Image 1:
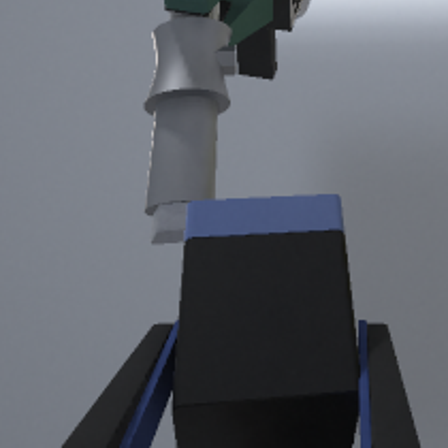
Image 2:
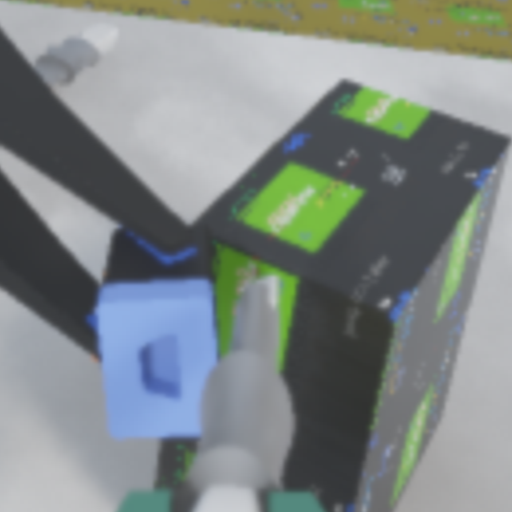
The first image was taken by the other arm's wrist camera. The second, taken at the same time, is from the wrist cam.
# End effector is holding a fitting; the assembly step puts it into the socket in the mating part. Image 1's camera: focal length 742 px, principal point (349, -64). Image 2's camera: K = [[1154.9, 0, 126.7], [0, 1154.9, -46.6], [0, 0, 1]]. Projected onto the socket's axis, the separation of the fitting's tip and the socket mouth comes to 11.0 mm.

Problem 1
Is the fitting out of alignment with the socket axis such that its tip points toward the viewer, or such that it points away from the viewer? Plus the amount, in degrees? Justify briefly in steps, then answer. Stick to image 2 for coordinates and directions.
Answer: If it were straight, the fitting would be seen about 27° from end-on
It's seen about 28° from end-on
Its back end leans 28 - 27 = 1° away from the viewer, so its tip points toward the viewer
Answer: toward, 1 degree
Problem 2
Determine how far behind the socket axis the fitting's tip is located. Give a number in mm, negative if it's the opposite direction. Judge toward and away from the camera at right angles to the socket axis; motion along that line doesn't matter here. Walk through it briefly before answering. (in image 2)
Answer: Image 2: tip at (260, 306), socket at (159, 369)
Image 1: tip at (177, 236), socket at (264, 231)
Let g be the gap along the axis, d the offset away from image 2's camera, and s the offset to the right in image 2
s ≈ 16.2 mm
In image 2 it looks -10.3 mm out along the axis: 0.5 g + 0.86 d - 0.07 s = -10.3
In image 1 it looks 0.1 mm out along the axis: 0.84 g + 0.02 d - 0.54 s = 0.1
Solving: g = 10.9 mm, d = -17.0 mm
Answer: -17.0
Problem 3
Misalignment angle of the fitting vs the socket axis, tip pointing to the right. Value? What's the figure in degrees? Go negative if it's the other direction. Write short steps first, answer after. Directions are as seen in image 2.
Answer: Tip at (260, 306)
30 mm back along its center line: (245, 418)
If it were straight, that would be at (272, 418)
The difference has a component of 26.7 px to the left
At about 7.81 px/mm, that's 26.7 / 7.81 = 3.4 mm
Its back end leans asin(3.4 / 30) = 7° that way, so its tip points to the right
Answer: 7
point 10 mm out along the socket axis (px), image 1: (263, 180)
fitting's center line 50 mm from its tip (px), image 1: (192, 33)
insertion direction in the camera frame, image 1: [0.11, 0.59, -0.80]
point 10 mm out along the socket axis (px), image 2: (157, 402)
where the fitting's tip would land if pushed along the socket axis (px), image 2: (257, 273)
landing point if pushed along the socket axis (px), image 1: (172, 292)
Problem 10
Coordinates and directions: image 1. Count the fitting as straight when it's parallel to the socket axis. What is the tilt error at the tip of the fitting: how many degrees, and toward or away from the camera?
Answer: 7° away from the camera
